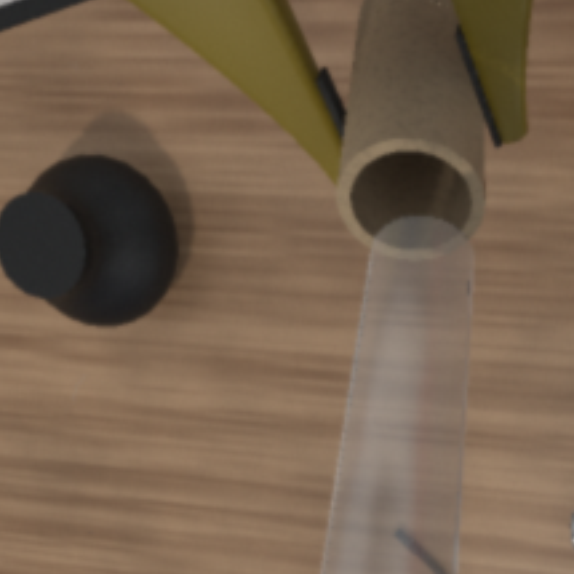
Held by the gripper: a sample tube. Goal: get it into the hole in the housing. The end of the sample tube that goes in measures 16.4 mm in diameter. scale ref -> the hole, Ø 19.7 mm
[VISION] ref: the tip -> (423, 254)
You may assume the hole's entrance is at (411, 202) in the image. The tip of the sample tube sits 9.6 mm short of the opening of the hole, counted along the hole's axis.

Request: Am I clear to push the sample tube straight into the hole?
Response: No. Swing the sample tube's back end 2° right, pivoting on its tip. Shift the sample tube 2.3 mm left and 2.5 mm closer to the camera. Then slide it straight in.
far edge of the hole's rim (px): (409, 249)
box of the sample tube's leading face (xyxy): [376, 216, 469, 290]
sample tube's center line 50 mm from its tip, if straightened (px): (412, 508)
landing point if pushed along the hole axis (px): (424, 216)
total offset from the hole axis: 3.4 mm
